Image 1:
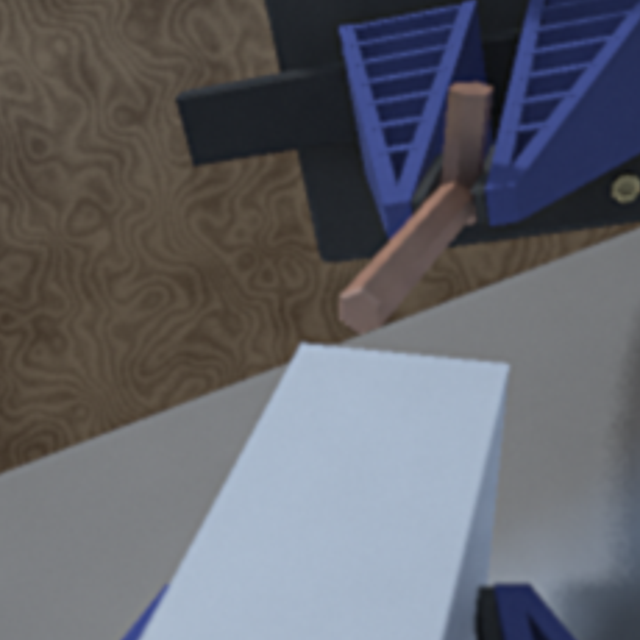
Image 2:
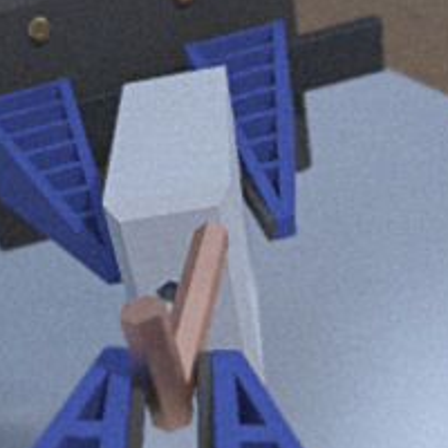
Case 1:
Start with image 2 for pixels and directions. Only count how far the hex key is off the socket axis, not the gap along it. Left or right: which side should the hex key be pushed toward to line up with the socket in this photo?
left
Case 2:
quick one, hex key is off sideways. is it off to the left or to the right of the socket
to the right
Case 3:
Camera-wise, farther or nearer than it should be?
Nearer
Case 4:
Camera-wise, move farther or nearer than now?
Farther
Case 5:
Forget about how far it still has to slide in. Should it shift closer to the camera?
No
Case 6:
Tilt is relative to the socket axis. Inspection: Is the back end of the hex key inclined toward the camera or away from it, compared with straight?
The back end is inclined 2° away from the camera.
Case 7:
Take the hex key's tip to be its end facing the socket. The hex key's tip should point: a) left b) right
a
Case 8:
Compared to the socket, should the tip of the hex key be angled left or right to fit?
Left.
